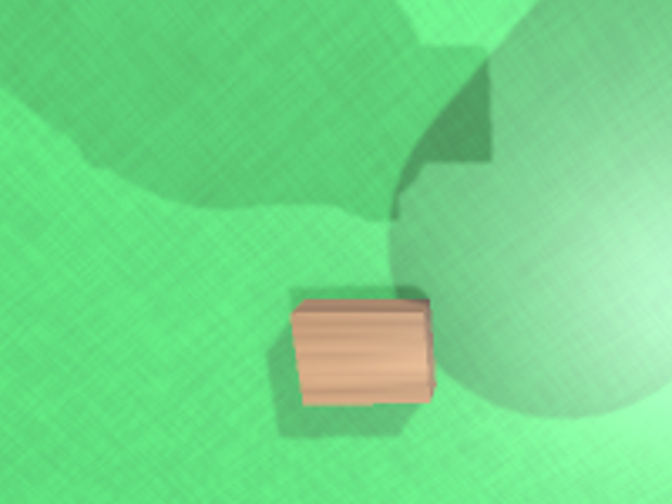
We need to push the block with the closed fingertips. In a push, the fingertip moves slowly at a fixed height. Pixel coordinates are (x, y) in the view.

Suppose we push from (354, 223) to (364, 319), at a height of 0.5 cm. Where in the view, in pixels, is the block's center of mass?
(367, 351)

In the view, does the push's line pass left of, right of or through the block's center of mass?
Through it

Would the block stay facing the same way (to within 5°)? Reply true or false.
true
